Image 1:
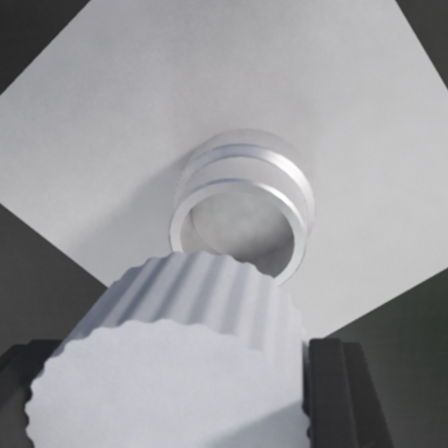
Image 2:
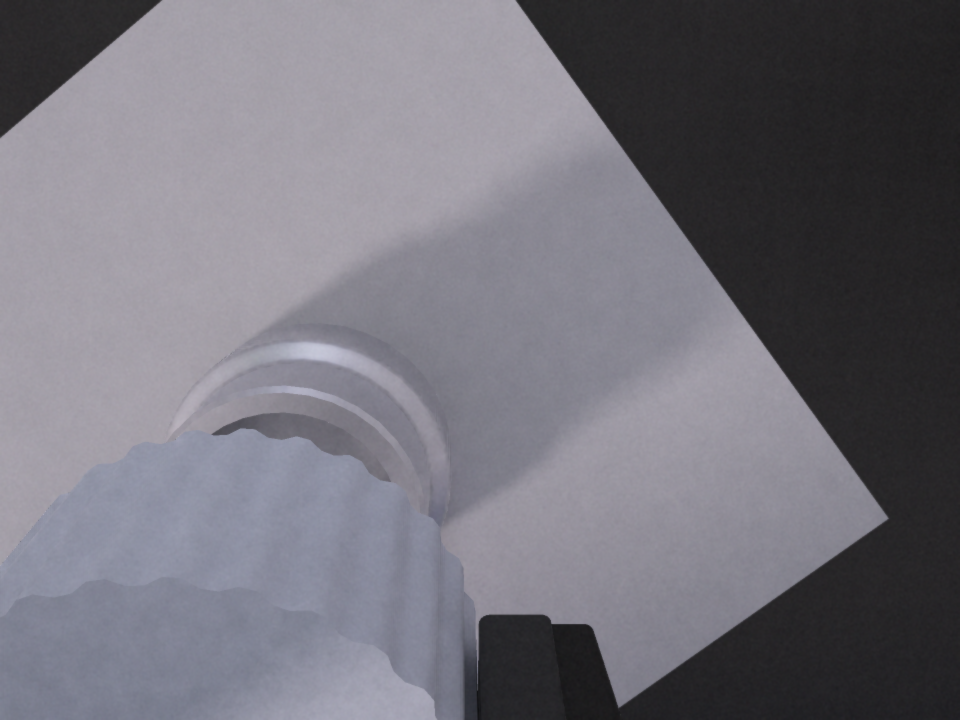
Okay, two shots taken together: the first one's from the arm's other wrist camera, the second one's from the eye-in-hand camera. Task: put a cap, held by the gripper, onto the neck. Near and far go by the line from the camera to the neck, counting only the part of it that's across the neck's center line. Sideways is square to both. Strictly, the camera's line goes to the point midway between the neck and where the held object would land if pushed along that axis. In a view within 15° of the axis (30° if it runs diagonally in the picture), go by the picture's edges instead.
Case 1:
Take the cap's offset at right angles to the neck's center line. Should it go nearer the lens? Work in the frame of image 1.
Yes

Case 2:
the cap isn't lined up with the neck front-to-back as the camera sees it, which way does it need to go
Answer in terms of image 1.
forward, toward the camera

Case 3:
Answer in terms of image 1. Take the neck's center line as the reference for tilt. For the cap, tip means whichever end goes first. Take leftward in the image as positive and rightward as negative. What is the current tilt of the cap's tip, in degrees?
-2°

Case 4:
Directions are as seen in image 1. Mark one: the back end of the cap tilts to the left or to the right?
left

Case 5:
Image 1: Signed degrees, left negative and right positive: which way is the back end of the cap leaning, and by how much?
-2°

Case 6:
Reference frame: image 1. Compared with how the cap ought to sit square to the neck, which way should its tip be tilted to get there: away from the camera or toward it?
Toward it

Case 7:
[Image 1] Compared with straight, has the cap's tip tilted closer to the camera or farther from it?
Farther from the camera.

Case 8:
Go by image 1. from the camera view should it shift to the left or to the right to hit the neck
to the right

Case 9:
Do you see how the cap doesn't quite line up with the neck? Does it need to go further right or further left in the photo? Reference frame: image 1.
It needs to go further right.

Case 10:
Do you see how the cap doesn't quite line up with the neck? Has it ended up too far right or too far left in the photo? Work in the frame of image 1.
It's ended up too far left.
